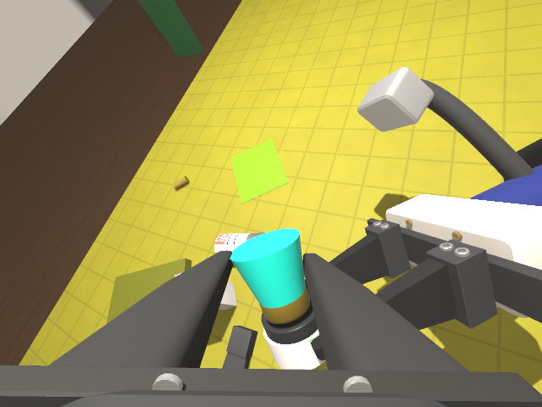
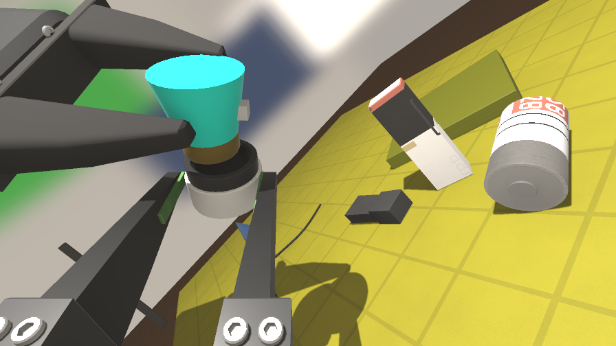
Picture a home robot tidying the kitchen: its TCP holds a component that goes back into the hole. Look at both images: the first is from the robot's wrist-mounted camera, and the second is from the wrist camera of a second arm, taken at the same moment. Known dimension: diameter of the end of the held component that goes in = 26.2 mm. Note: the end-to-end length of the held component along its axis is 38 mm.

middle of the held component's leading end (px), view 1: (287, 307)
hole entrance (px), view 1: (290, 307)
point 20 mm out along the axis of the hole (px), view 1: (278, 276)
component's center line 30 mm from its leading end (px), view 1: (269, 256)
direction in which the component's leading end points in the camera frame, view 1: [0.31, 0.93, 0.17]
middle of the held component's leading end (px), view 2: (212, 148)
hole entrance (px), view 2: (221, 156)
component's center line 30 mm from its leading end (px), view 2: (200, 88)
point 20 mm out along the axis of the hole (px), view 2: (213, 119)
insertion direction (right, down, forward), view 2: [0.00, 0.79, 0.61]
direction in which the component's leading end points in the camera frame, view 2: [-0.03, 0.78, 0.63]
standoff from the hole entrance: 4 mm
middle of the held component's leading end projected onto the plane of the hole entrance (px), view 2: (214, 154)
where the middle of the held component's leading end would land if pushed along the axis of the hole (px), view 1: (289, 312)
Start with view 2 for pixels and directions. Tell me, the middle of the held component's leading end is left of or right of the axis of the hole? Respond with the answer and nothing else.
left
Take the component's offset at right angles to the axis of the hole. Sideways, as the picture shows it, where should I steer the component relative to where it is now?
Further right
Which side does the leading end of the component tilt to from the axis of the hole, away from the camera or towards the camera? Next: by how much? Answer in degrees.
away, 2°
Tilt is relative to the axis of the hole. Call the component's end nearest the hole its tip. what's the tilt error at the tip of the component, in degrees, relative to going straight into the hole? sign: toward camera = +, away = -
-2°
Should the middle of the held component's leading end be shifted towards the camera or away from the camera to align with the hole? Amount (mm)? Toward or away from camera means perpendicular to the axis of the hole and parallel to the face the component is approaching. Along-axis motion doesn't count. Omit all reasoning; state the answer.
towards, 3 mm
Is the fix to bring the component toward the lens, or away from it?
Toward the lens, 3 mm.
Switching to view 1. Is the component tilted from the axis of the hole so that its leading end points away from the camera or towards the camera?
towards
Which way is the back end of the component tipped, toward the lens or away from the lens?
Away from the lens
